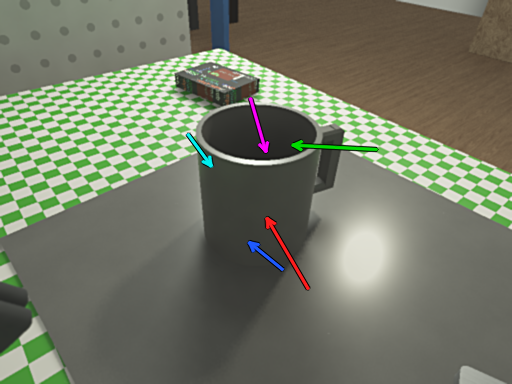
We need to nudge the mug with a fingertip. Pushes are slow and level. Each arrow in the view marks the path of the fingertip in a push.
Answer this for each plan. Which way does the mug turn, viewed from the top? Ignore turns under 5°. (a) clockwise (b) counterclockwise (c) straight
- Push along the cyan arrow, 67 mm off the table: b
